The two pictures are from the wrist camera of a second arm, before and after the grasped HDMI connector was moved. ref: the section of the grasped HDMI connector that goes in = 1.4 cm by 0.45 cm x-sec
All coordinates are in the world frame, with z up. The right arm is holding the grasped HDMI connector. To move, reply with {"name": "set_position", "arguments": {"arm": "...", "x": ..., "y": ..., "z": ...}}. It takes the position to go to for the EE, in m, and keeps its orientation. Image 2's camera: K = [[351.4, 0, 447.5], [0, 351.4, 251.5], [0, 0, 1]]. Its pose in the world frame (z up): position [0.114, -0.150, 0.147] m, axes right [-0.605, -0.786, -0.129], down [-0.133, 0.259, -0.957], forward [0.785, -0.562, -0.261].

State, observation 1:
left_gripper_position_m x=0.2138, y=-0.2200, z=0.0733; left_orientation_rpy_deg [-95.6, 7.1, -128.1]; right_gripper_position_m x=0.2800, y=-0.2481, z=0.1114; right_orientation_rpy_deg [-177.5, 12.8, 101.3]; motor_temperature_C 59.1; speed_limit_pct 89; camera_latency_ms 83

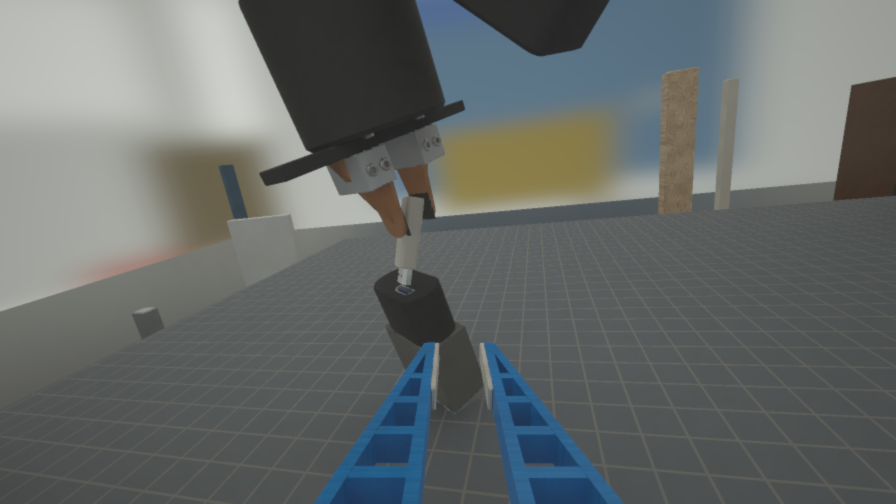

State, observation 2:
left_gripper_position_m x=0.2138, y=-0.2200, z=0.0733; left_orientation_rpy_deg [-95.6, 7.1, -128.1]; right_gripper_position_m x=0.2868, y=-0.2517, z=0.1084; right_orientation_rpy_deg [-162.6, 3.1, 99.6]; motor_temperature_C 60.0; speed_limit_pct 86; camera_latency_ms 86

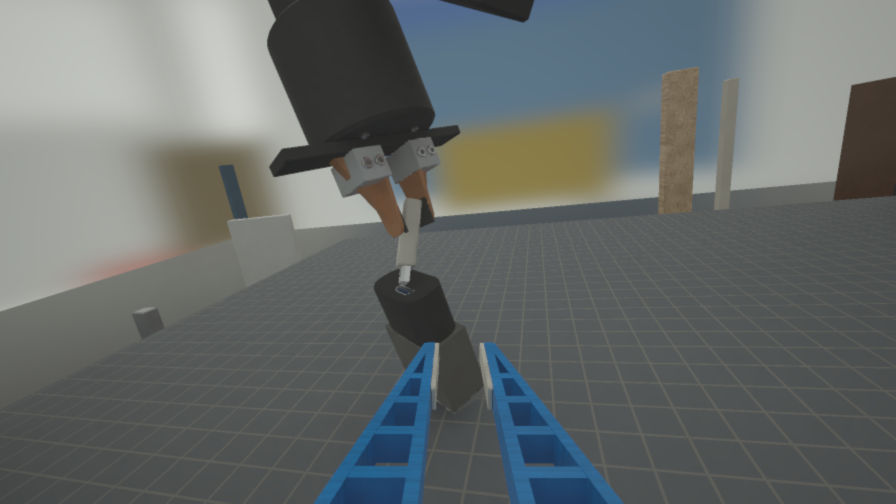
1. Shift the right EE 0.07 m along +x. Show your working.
Now at x=0.2868, y=-0.2517, z=0.1084
Move by x=0.0700, y=0.0000, z=0.0000
x: 0.2868 + 0.0700 = 0.3568
y: -0.2517 + 0.0000 = -0.2517
z: 0.1084 + 0.0000 = 0.1084
=> {"name": "set_position", "arguments": {"arm": "right", "x": 0.3568, "y": -0.2517, "z": 0.1084}}
